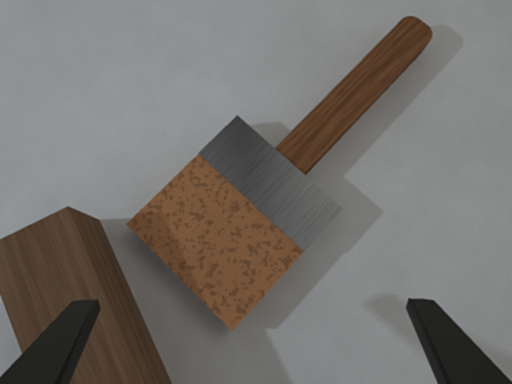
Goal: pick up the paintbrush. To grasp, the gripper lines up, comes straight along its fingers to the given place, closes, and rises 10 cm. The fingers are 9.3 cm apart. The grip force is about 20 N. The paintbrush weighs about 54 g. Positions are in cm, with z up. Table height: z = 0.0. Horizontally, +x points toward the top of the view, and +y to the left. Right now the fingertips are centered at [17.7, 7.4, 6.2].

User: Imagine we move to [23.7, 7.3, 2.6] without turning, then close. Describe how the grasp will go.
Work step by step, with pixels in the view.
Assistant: Open fingertips: [146, 153] and [364, 153]
Their height above the table: 2.6 cm
Way in: clear.
Between the pads: nothing. They close 1.6 cm to the side of it.
Answer: The fingers miss it, and close on air.

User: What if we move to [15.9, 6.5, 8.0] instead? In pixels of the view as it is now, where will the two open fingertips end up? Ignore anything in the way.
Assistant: [103, 380] and [479, 378]

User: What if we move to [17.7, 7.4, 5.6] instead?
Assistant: [106, 302] and [400, 302]

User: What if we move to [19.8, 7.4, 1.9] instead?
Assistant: [142, 245] and [363, 245]
